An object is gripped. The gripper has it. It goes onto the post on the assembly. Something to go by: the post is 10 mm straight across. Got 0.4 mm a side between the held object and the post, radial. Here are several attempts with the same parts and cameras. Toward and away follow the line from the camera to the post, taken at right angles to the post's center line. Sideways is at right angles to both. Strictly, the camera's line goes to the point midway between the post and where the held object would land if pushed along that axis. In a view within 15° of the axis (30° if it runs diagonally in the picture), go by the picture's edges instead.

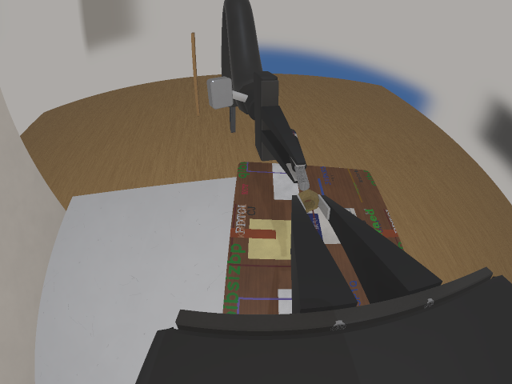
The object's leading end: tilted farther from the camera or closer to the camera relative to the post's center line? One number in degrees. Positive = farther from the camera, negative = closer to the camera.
0
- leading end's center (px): (307, 197)
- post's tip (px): (304, 186)

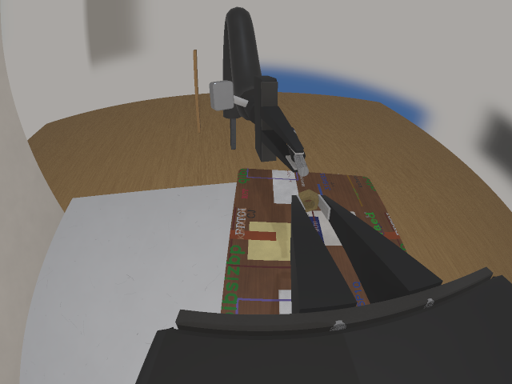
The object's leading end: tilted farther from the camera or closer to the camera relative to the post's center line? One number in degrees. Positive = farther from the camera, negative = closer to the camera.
-4
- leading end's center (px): (307, 197)
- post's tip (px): (303, 172)

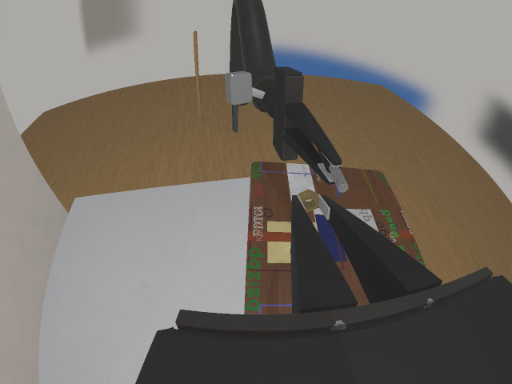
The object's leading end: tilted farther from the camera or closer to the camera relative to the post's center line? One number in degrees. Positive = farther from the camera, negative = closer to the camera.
0
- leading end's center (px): (307, 197)
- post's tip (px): (343, 188)

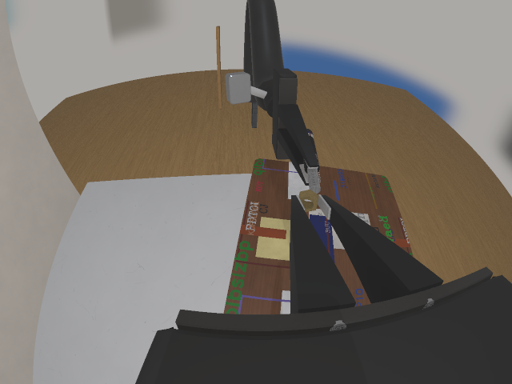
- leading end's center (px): (308, 197)
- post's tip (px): (314, 190)

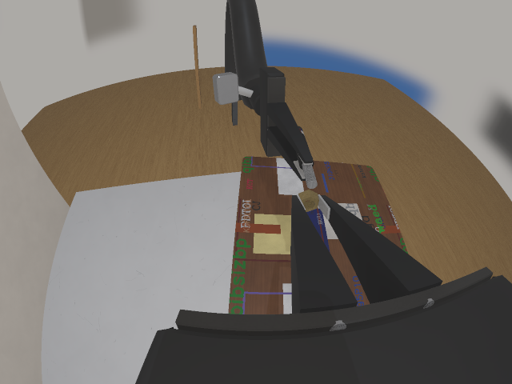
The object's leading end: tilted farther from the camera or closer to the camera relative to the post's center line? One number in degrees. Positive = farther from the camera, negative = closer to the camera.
-2
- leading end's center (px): (307, 197)
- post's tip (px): (312, 185)

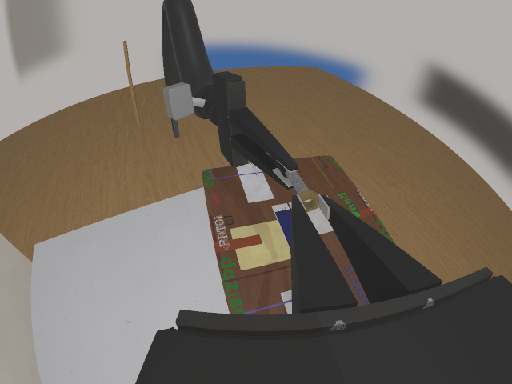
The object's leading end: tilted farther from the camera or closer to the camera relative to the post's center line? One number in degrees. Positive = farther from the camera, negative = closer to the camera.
11
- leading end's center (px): (307, 197)
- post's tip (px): (304, 192)
